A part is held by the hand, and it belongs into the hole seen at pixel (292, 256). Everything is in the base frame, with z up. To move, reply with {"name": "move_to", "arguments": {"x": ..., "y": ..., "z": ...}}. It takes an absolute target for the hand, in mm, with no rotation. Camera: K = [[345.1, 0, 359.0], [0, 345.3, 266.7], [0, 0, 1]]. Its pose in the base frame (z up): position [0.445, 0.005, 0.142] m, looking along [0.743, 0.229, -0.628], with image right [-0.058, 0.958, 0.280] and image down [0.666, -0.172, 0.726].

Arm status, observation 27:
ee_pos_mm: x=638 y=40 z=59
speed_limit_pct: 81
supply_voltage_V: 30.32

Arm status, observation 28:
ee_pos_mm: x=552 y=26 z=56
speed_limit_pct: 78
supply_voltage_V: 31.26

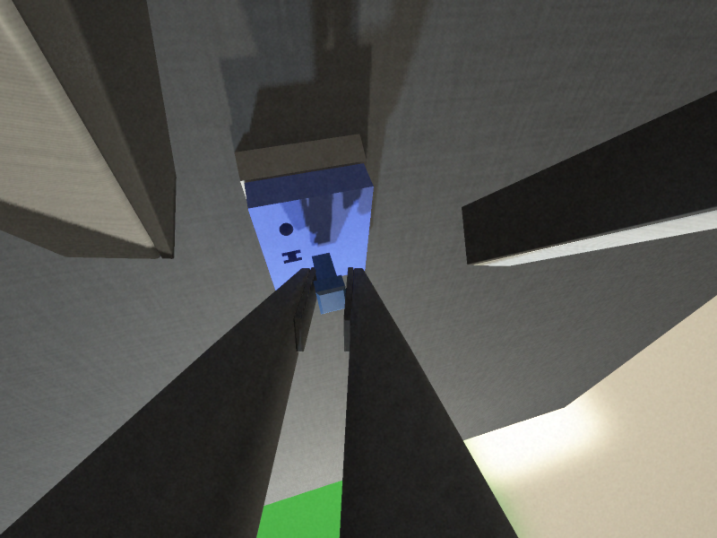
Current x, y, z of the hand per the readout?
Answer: x=552 y=26 z=56
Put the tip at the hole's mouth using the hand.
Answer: {"name": "move_to", "arguments": {"x": 552, "y": 14, "z": 51}}
